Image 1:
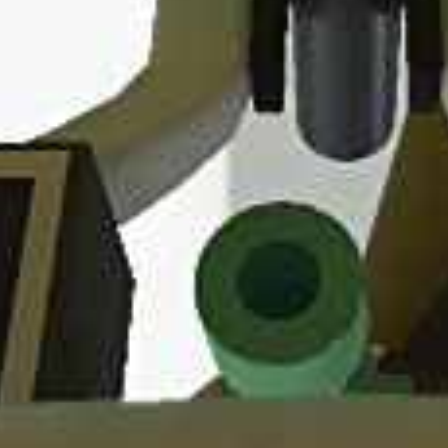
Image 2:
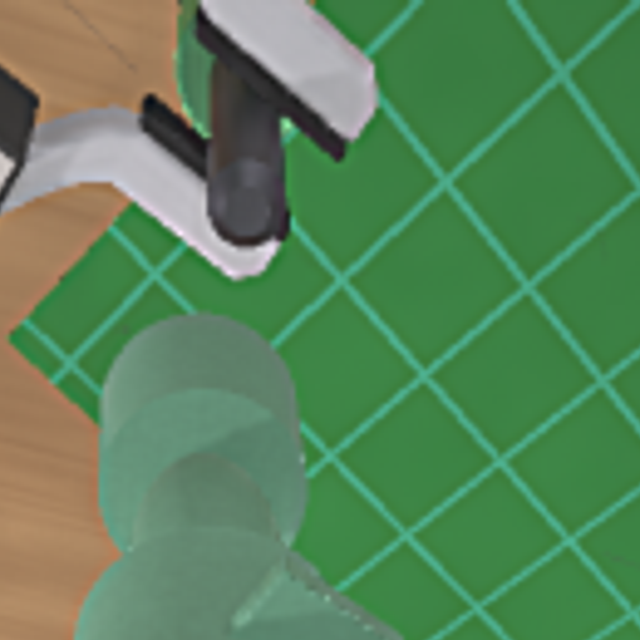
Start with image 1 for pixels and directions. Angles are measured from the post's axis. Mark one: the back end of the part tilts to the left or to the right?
right
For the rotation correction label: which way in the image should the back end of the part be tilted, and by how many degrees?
Left, 1.8°
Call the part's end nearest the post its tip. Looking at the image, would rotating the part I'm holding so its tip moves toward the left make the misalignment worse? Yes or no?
Yes
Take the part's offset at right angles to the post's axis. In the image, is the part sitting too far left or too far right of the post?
Left
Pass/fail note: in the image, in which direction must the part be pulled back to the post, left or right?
Right
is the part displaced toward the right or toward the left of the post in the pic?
toward the left
